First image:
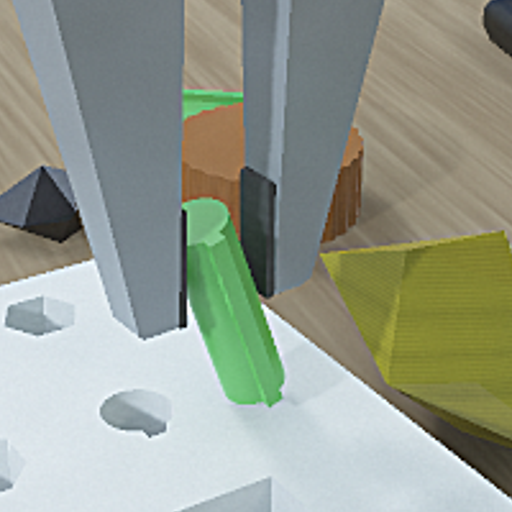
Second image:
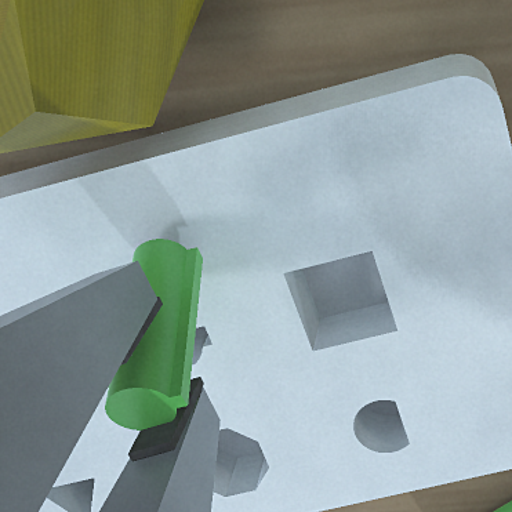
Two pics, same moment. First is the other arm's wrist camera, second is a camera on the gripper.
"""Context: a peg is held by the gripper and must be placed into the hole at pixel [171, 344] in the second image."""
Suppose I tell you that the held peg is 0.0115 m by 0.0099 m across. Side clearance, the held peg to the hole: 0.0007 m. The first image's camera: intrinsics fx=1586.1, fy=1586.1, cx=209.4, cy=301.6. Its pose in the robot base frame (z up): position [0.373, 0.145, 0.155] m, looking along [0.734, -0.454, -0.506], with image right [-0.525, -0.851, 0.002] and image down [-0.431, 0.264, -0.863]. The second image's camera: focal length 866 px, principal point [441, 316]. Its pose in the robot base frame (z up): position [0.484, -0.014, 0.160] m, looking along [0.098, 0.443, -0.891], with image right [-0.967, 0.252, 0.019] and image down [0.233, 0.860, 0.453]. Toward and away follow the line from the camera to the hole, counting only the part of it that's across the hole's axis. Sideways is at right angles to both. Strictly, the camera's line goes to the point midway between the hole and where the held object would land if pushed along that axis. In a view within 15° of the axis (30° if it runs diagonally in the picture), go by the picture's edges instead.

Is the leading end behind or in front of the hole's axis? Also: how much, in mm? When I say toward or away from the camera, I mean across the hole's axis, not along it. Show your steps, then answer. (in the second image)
The second image: leading end at [163, 261], hole at [171, 344]
The first image: leading end at [253, 380], hole at [137, 410]
Let g be the gap along the axis, d the offset away from the second image's camera, and s the offset to the right in the second image
s ≈ -8.5 mm
In the second image it looks -12.1 mm out along the axis: 0.54 g + 0.84 d + 0.04 s = -12.1
In the first image it looks 3.9 mm out along the axis: 0.83 g + 0.19 d - 0.53 s = 3.9
Solving: g = 2.9 mm, d = -15.9 mm
Answer: 15.9 mm in front

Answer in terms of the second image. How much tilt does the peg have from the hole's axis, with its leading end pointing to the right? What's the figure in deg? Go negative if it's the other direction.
-15

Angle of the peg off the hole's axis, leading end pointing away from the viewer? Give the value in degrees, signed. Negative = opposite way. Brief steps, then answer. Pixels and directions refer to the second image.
Leading end at [163, 261]
30 mm back along its center line: [143, 396]
If it were straight, that would be at [106, 345]
The difference has a component of 35.7 px away from the viewer
At about 5.79 px/mm, that's 35.7 / 5.79 = 6.2 mm
Its back end leans asin(6.2 / 30) = 12° that way, so its leading end points toward the viewer
Answer: -12

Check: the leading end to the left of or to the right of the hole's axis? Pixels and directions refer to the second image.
left
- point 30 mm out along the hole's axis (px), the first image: [132, 235]
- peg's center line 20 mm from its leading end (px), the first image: [218, 286]
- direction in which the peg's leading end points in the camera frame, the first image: [0.27, 0.71, 0.64]
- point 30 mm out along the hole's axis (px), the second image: [120, 438]
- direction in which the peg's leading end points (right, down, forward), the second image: [-0.12, -0.71, 0.69]
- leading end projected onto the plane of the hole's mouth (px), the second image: [168, 254]
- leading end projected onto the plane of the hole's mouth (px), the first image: [253, 397]

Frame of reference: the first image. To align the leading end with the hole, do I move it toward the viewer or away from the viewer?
toward

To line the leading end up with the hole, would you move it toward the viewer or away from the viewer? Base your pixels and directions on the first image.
toward
